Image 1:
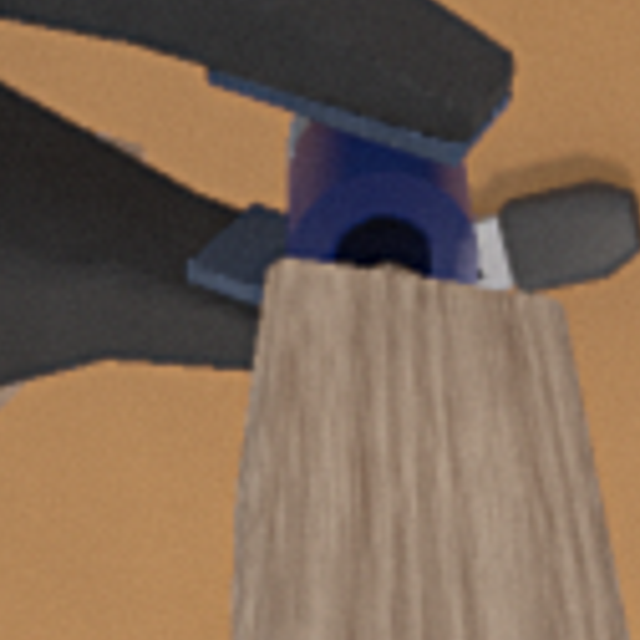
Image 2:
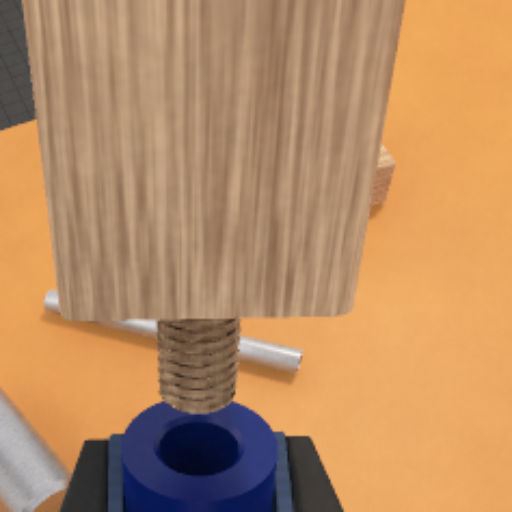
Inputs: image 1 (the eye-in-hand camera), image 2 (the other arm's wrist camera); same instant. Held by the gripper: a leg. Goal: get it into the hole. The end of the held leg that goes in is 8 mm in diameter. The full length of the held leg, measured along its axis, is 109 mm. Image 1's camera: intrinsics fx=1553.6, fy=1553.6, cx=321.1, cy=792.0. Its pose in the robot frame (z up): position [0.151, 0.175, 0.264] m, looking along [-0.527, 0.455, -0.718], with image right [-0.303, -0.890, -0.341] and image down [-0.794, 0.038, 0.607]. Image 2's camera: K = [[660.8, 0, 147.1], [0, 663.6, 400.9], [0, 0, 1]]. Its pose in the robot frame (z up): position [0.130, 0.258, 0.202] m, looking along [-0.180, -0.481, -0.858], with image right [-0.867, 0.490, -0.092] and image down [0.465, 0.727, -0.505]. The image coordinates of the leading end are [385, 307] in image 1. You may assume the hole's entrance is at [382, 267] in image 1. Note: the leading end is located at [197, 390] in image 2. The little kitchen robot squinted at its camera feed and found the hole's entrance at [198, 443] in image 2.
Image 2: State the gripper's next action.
It's lined up and straight, so push it straight in.

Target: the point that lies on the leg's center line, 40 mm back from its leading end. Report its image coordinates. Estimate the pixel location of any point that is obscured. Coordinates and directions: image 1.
[407, 621]

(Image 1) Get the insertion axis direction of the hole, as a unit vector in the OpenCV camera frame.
[-0.01, -0.73, 0.68]

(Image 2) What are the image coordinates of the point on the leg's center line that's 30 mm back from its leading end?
[202, 62]

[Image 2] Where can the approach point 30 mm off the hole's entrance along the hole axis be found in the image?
[203, 162]

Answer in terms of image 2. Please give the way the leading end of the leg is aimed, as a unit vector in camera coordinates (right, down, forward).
[0.03, 0.78, 0.62]

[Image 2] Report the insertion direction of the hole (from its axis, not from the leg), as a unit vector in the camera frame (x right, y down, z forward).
[0.04, 0.78, 0.62]

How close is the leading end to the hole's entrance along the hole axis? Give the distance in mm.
7.2 mm

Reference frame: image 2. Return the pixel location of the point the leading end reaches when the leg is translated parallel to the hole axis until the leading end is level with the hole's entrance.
[196, 444]

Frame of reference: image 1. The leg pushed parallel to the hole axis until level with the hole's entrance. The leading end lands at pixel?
[382, 264]
